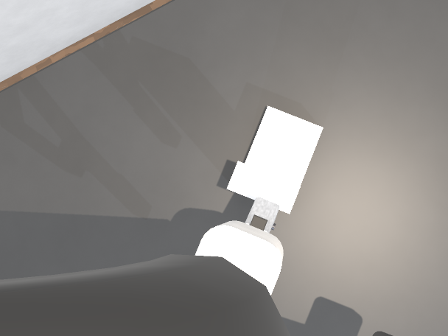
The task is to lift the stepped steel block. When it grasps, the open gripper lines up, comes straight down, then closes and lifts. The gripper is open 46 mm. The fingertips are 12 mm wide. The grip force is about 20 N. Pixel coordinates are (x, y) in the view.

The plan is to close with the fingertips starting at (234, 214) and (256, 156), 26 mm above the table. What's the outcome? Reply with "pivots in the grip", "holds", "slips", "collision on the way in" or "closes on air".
holds
